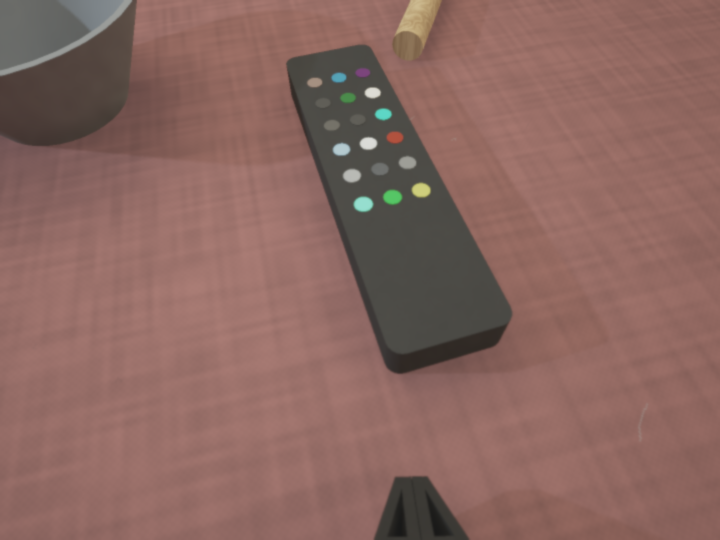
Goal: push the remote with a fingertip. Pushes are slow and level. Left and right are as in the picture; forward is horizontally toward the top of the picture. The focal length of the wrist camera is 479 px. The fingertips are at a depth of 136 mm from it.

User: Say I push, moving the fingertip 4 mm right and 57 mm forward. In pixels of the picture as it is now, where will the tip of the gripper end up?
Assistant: (412, 320)

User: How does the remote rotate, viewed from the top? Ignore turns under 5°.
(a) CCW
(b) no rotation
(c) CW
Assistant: b

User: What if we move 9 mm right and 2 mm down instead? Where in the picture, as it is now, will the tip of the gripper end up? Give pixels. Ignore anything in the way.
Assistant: (442, 501)
